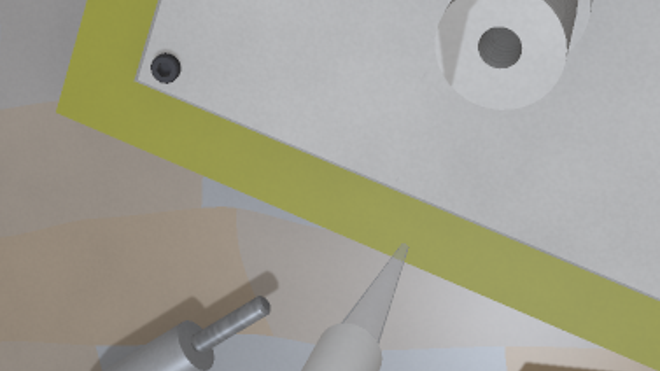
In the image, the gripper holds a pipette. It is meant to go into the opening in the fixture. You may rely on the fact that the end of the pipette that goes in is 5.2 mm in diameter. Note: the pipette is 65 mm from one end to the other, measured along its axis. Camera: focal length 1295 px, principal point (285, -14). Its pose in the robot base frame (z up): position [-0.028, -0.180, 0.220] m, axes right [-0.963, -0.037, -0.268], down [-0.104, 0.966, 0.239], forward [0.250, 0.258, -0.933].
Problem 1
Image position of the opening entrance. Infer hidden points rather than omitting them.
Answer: (499, 47)
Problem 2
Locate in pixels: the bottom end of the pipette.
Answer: (404, 247)
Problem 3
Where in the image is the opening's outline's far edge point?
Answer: (492, 66)
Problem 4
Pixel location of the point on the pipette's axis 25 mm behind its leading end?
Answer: (350, 352)
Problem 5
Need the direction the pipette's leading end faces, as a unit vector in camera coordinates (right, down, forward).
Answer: [0.32, -0.27, 0.91]
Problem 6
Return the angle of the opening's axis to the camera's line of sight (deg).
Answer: 18°
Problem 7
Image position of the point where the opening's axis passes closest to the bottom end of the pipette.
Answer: (476, 105)
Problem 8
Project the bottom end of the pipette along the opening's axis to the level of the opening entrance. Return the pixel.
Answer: (435, 173)
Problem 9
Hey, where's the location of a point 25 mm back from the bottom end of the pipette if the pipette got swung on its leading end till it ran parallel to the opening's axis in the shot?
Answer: (362, 346)
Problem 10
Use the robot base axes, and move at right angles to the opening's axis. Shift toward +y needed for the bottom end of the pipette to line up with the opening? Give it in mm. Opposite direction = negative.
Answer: -19.9
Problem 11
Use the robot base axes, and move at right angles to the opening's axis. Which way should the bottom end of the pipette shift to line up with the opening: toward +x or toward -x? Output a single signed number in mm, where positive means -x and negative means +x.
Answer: 7.6
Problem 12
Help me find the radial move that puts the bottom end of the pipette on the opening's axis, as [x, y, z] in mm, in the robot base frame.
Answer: [-7.6, -19.9, 0.0]
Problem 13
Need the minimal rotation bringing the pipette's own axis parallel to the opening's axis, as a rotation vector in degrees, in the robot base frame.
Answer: [2, -3, 0]
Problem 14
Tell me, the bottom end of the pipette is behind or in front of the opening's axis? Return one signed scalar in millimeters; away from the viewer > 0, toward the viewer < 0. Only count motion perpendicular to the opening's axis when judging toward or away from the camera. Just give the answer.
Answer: 21.3
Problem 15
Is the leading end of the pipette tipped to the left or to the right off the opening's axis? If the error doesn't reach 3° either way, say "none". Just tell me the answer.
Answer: none
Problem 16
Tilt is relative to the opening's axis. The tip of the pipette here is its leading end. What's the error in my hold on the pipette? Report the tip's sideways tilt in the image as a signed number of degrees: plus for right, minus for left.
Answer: 2°
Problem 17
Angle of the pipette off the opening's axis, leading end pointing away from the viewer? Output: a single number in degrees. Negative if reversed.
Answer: -3
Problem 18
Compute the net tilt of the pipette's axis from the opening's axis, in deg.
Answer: 4°
